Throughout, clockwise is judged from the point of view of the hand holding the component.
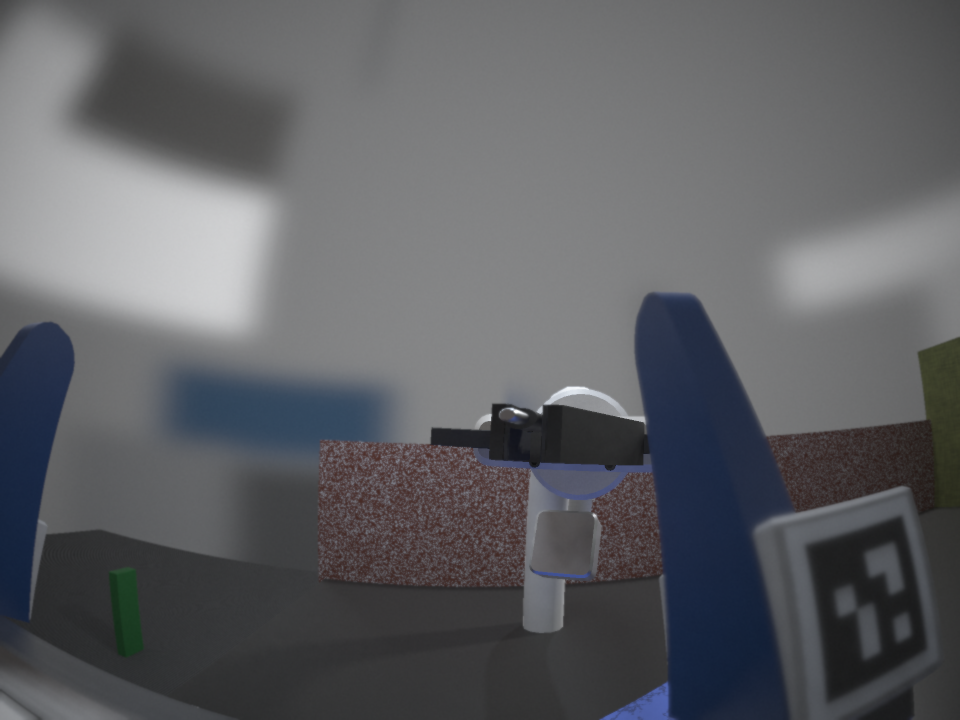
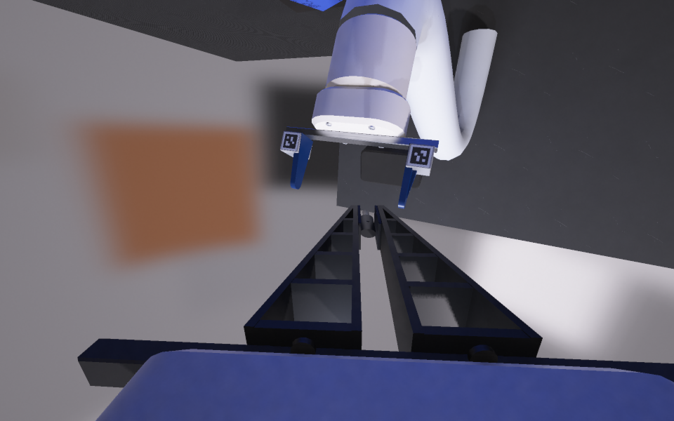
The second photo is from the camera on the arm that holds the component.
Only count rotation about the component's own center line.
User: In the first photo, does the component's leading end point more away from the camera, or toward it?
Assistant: toward
